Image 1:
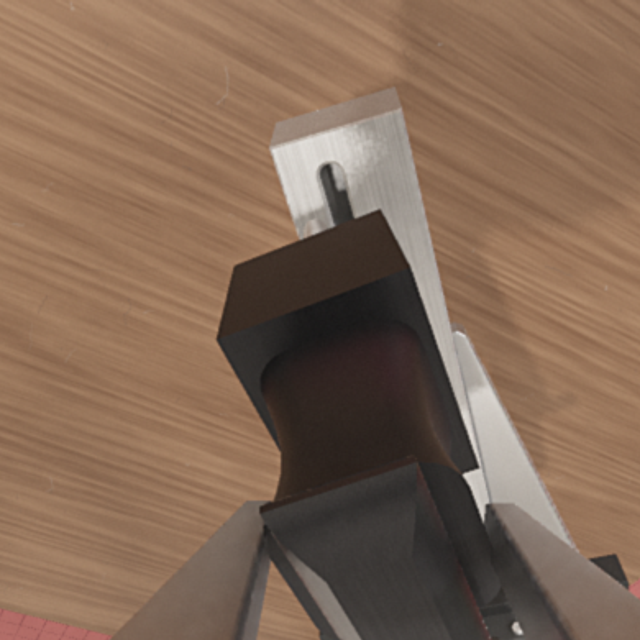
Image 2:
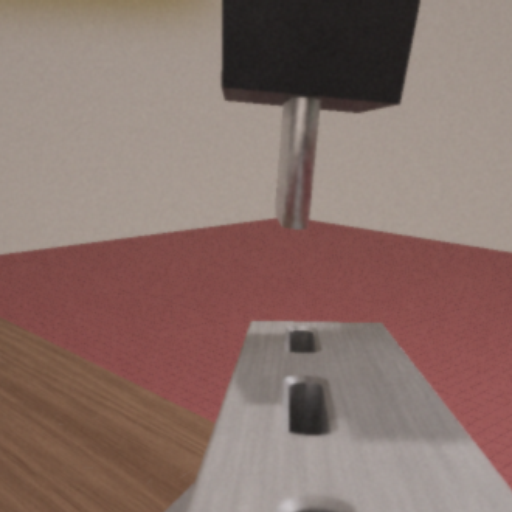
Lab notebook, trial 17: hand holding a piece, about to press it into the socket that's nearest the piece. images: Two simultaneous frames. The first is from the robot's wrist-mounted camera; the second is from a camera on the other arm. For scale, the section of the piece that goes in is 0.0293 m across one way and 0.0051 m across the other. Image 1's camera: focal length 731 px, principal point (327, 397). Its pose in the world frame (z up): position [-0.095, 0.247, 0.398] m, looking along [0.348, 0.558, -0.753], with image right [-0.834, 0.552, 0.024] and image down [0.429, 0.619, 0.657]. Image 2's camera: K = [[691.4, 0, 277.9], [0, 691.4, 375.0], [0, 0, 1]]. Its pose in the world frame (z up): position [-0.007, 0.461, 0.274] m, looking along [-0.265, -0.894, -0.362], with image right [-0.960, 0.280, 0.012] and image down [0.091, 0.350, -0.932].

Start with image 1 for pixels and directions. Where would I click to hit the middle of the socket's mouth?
(343, 220)
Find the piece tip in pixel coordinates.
(334, 272)
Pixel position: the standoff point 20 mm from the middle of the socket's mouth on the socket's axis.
(344, 251)
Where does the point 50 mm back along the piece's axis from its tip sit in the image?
(358, 406)
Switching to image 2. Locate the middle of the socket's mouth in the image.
(302, 338)
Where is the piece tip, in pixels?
(290, 220)
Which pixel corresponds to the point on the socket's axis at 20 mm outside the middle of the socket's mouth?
(304, 244)
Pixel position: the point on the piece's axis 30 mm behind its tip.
(304, 61)
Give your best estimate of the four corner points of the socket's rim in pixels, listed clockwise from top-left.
(289, 326), (313, 326), (317, 352), (289, 351)
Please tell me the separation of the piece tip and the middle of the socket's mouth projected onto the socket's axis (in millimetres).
24.8 mm
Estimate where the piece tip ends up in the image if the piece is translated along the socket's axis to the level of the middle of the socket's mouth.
(288, 340)
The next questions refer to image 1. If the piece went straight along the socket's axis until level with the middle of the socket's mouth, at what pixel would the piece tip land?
(334, 232)
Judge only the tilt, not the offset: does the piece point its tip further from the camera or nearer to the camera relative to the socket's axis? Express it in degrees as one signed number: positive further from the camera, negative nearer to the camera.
-3
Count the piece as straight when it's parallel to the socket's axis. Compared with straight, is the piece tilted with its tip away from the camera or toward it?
It's tilted with its tip toward the camera.
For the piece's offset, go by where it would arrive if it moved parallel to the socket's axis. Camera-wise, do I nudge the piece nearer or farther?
nearer
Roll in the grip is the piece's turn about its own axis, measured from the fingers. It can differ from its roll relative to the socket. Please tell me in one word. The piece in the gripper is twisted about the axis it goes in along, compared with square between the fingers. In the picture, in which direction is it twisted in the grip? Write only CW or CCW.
CCW
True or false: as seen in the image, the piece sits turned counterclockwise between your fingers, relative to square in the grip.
True
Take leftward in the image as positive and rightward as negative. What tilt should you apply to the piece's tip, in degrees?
-5°
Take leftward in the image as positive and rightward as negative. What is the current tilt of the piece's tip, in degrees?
5°
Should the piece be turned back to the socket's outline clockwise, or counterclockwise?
clockwise
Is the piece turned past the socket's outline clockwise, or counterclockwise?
counterclockwise
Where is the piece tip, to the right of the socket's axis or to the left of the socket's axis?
left
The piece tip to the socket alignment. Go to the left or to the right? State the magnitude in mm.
right, 2.3 mm
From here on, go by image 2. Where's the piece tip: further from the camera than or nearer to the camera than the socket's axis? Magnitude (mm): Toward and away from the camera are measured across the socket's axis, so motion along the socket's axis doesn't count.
nearer, 2.4 mm
